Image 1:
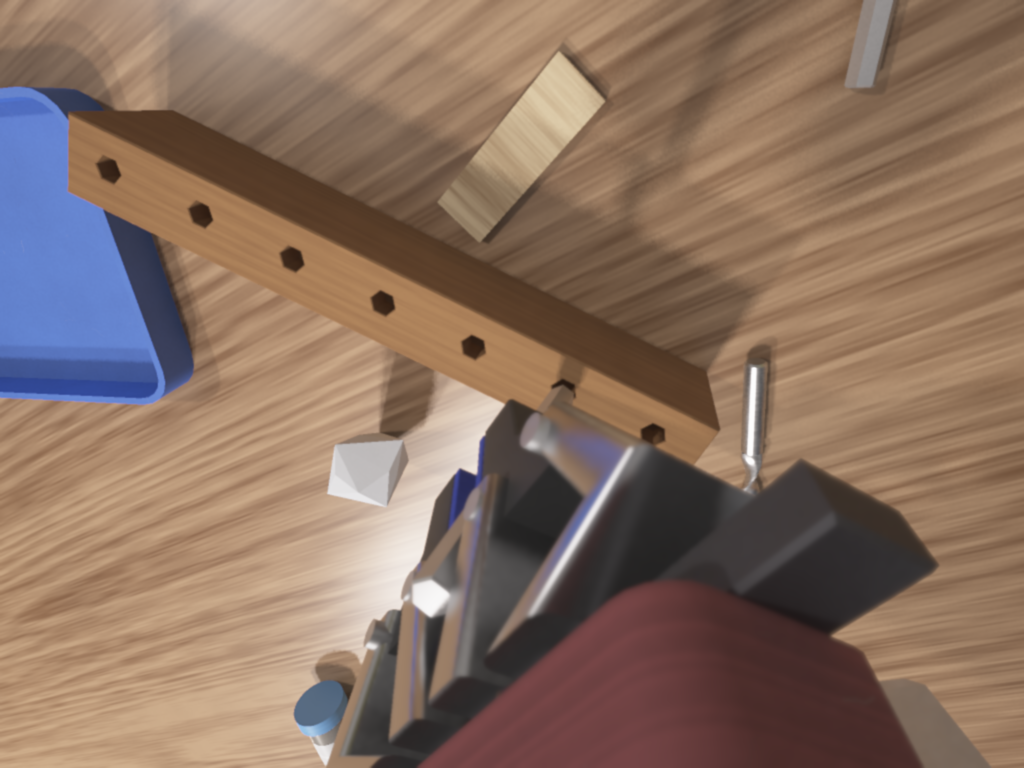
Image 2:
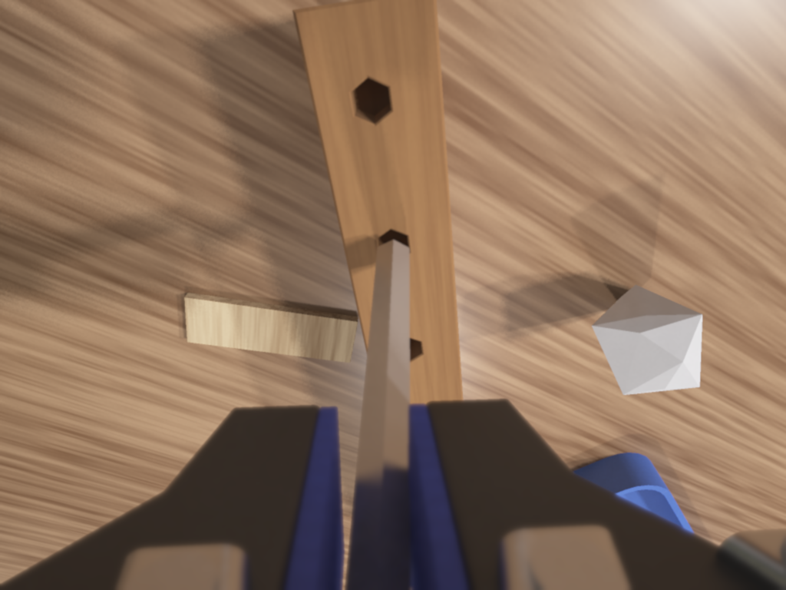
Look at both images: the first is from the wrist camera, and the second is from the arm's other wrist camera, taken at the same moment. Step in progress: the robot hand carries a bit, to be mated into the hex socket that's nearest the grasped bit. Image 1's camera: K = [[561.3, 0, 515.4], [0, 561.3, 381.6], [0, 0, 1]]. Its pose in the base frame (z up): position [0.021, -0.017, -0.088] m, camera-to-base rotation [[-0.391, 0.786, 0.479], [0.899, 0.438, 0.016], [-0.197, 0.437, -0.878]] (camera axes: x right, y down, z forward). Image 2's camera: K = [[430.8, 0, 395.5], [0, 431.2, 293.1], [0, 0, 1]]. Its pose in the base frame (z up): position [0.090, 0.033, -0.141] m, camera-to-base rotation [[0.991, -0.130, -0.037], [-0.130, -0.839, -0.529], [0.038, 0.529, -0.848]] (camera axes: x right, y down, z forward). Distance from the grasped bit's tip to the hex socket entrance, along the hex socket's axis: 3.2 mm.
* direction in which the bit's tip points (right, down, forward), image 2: [0.02, -0.65, 0.76]
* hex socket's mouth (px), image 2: (392, 246)

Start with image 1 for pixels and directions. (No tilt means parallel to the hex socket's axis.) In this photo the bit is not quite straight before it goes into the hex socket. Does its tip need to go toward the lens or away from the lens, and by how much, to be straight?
Toward the lens, 6°
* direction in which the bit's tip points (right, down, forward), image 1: [0.29, -0.31, 0.91]
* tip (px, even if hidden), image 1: (562, 397)

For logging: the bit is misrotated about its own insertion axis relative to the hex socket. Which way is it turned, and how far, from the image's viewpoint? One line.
clockwise 8 degrees

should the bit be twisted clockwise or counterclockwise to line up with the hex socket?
counterclockwise
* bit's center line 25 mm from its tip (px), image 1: (536, 436)
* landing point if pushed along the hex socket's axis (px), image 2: (392, 246)

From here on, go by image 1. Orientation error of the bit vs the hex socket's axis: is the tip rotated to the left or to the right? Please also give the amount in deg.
7 deg right

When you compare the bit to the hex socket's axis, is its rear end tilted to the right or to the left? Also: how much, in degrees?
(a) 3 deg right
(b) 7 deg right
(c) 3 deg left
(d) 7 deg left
d
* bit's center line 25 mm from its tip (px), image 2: (388, 356)
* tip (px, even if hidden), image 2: (393, 253)
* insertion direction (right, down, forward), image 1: [0.20, -0.44, 0.88]
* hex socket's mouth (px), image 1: (563, 391)
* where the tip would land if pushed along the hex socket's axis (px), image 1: (563, 391)
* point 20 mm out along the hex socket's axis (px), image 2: (396, 303)
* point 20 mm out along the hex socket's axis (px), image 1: (552, 431)

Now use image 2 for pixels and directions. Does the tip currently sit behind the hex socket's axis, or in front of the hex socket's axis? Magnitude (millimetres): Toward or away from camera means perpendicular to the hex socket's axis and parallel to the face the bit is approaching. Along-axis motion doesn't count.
0.0 mm

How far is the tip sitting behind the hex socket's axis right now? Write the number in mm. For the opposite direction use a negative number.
0.0
